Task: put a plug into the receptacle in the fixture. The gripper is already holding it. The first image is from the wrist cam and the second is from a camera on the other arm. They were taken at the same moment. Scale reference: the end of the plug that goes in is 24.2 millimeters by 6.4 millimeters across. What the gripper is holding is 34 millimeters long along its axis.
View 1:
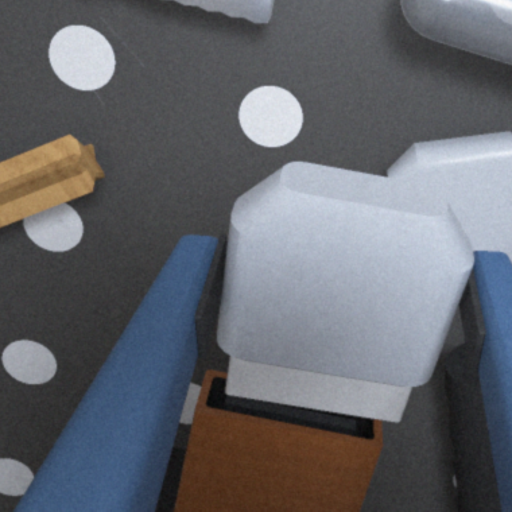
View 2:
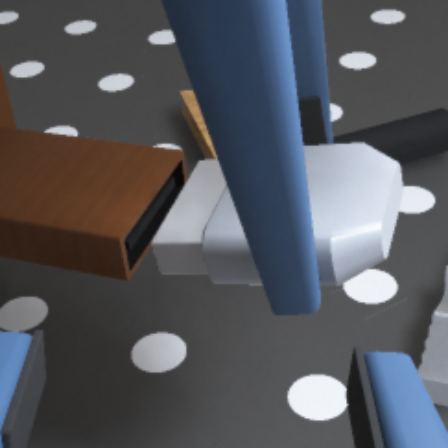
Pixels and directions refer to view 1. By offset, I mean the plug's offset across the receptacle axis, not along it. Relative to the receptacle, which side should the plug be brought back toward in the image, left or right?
Left
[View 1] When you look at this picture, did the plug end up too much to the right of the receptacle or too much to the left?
right
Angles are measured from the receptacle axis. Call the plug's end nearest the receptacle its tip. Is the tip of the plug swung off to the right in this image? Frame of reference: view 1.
Yes.
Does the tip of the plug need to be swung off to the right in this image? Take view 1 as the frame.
No.
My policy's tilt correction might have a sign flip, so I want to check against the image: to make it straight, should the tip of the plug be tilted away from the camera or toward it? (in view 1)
The tip should be tilted toward the camera.
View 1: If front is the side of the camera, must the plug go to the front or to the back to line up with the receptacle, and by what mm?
To the back, 1.9 mm.
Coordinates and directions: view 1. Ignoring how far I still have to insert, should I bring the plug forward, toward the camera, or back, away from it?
I should bring it back.
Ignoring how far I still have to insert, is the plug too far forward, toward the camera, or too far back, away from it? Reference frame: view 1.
It's too far forward.
